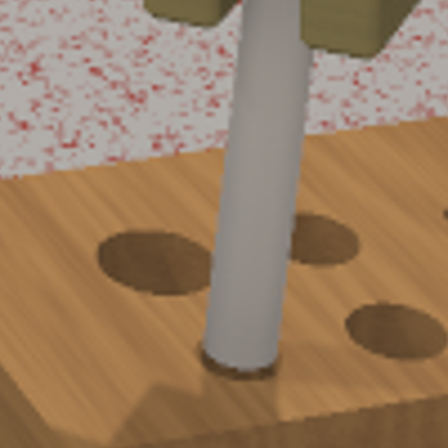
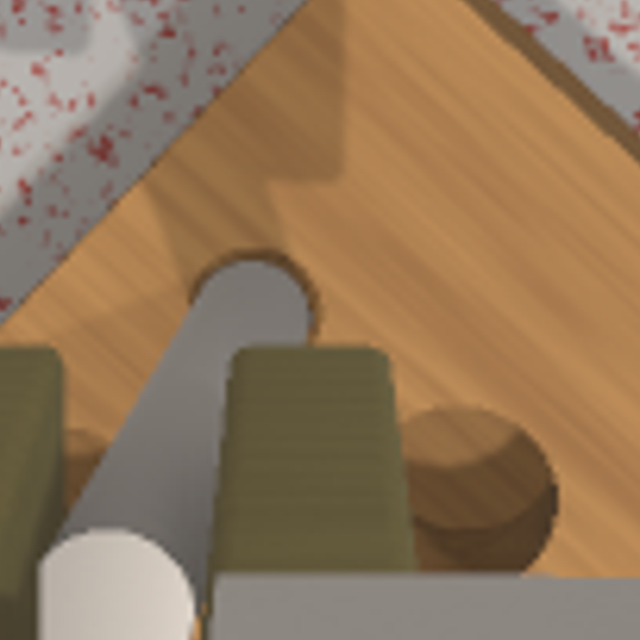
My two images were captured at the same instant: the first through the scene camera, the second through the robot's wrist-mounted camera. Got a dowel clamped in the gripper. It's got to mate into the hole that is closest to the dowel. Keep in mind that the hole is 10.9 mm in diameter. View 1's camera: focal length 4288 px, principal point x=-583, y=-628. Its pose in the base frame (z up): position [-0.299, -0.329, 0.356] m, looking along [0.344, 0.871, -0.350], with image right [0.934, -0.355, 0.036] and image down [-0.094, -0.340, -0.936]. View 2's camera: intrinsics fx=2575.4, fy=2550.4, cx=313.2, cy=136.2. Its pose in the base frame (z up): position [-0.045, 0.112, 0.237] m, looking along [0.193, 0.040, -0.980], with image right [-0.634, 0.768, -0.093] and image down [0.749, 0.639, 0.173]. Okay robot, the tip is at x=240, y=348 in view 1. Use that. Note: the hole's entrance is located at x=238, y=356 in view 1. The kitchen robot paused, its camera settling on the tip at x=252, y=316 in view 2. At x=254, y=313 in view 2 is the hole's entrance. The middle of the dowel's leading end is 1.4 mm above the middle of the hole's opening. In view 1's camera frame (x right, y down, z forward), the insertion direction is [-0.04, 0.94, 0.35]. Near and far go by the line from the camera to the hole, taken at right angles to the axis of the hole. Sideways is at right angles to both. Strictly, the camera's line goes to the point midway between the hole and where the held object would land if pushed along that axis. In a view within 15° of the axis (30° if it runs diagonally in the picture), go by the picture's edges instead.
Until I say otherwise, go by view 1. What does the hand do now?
It's lined up and straight, so push it straight in.
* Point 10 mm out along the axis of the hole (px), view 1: x=245, y=298
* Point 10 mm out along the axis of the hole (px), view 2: x=241, y=339
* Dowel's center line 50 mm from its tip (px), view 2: x=173, y=478
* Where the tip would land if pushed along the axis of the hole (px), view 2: x=254, y=312
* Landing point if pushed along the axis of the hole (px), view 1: x=239, y=357
